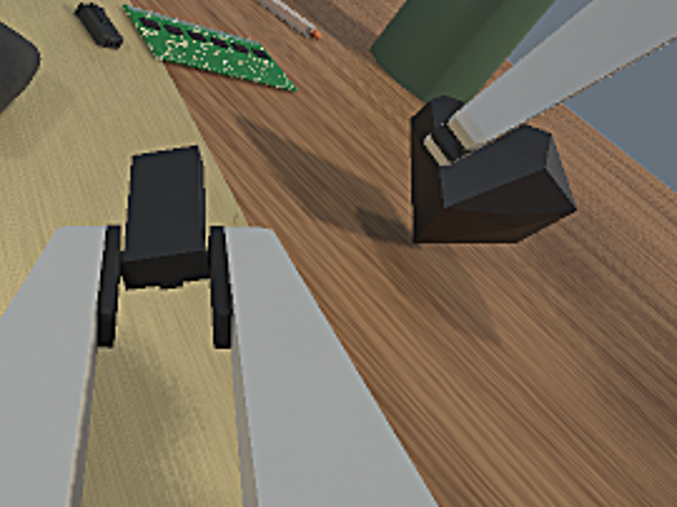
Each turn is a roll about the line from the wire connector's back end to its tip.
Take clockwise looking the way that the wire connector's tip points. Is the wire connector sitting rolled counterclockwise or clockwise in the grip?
Counterclockwise
